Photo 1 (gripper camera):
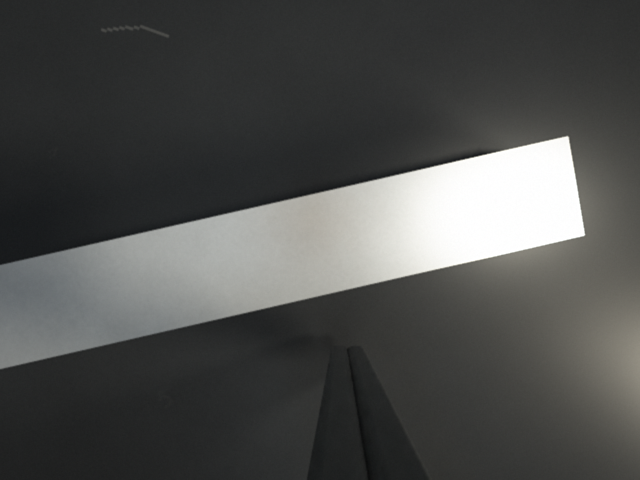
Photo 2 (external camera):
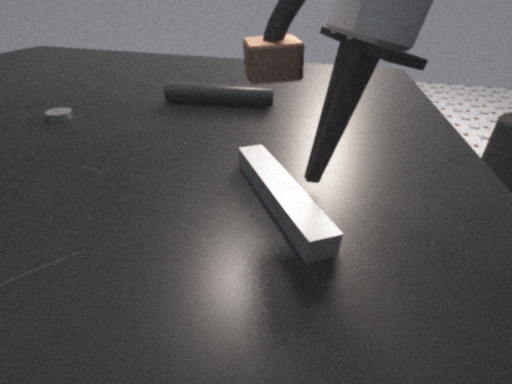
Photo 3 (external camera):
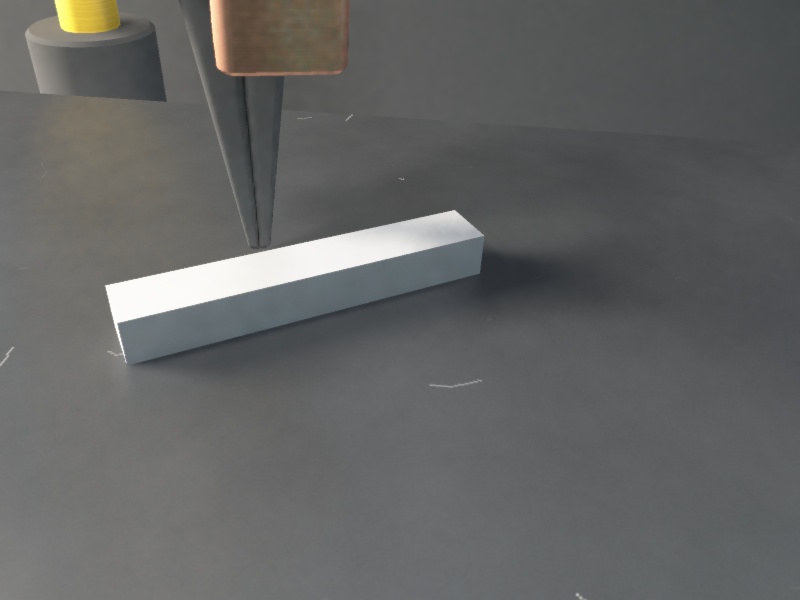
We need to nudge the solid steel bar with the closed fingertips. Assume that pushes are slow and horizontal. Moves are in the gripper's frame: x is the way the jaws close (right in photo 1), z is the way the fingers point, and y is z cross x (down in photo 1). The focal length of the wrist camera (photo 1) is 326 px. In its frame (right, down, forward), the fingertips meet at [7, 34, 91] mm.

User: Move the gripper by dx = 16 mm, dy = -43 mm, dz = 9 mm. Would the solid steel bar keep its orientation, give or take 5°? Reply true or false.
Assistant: false

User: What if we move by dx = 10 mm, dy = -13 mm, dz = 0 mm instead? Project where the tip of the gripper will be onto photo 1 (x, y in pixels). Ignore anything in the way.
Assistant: [384, 321]

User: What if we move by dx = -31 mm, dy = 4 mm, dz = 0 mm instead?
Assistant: [236, 374]
